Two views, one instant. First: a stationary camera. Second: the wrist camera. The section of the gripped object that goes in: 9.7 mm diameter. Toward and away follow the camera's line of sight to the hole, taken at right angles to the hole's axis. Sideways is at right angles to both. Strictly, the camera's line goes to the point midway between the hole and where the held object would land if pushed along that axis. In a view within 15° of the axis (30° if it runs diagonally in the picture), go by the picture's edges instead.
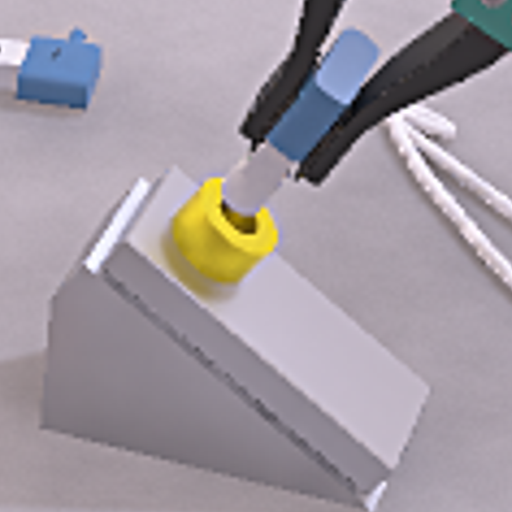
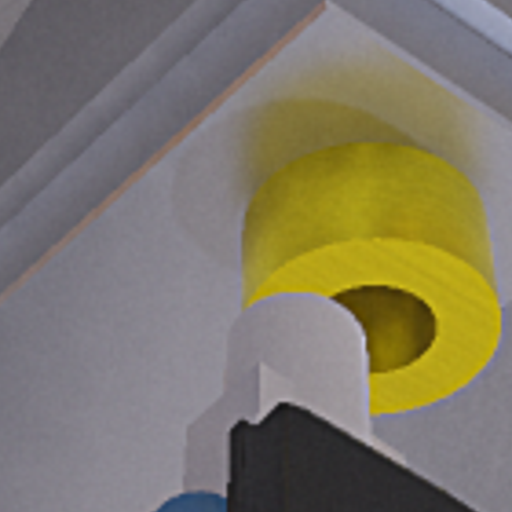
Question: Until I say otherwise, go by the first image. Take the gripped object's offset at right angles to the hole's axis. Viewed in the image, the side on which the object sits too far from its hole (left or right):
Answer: Left

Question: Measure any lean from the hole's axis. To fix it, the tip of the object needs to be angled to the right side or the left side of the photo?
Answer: It needs to be angled to the left side.

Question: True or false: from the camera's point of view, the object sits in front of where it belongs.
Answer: True

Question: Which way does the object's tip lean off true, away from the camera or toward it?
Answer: Away
